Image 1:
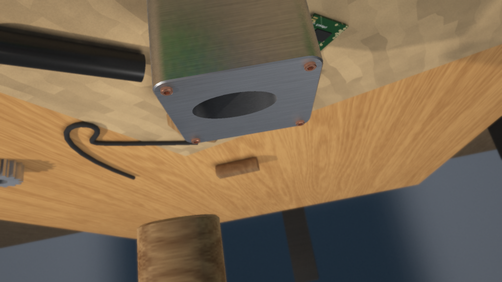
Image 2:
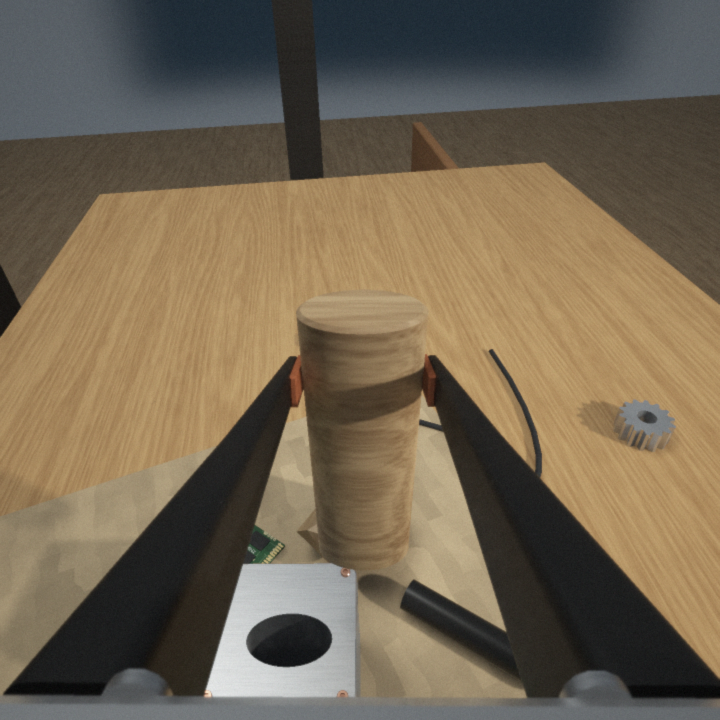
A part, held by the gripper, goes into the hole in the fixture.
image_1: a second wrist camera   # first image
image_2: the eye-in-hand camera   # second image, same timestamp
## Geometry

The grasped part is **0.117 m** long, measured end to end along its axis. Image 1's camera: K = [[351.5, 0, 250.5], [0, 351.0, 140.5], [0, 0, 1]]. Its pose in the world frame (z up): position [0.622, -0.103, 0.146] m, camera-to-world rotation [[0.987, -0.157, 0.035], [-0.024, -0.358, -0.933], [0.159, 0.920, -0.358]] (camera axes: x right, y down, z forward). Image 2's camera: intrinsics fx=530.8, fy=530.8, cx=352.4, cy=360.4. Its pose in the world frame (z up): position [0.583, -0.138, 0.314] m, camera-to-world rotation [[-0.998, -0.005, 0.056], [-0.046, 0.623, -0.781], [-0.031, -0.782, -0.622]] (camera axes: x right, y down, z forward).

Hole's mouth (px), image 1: (234, 105)
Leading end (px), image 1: (178, 221)
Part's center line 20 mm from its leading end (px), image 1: (181, 268)
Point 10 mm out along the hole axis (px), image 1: (238, 126)
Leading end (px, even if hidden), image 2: (363, 547)
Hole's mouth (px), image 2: (289, 639)
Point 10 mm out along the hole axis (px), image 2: (286, 628)
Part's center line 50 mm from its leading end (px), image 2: (363, 467)
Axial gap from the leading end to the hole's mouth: 42.4 mm
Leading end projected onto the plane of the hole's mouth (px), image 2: (365, 599)
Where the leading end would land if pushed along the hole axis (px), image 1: (170, 133)

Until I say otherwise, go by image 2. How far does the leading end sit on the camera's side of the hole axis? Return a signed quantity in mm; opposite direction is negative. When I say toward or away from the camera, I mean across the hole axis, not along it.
-11.7

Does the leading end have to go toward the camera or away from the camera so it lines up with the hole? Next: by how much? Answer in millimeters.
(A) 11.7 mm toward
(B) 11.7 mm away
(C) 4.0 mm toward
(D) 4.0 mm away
A

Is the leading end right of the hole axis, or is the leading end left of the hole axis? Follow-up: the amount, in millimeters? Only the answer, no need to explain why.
Right, 35.9 mm

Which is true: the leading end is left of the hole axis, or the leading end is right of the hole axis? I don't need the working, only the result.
Right
